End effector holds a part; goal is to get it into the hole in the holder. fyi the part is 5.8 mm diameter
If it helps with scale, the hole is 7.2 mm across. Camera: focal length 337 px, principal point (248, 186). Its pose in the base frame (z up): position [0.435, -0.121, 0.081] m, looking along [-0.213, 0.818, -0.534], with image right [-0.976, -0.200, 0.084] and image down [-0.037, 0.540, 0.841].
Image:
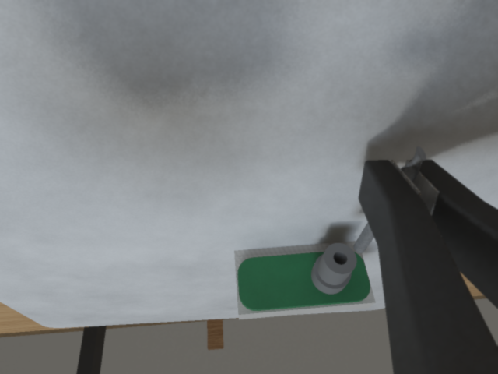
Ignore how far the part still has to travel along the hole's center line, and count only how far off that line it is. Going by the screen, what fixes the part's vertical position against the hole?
Bring it lower
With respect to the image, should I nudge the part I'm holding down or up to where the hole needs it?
down
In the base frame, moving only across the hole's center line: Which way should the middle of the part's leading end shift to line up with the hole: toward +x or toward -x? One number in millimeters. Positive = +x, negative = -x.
7.2
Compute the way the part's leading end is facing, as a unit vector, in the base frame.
[-0.19, 0.98, 0.04]
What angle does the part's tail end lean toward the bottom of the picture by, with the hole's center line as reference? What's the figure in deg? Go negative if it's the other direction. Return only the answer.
-2
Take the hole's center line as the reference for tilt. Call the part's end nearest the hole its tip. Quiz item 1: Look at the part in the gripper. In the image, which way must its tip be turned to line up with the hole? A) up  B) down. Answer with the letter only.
A
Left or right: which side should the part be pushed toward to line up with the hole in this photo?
left
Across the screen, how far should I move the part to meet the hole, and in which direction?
7.3 mm to the left
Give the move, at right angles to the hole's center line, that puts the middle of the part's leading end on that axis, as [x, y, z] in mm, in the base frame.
[7.2, 1.5, 0.8]
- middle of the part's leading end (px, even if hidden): (359, 248)
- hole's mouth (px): (340, 258)
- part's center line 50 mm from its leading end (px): (395, 192)
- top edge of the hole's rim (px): (339, 251)
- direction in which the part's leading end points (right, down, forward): [0.00, 0.57, 0.82]
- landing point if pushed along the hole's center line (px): (353, 255)
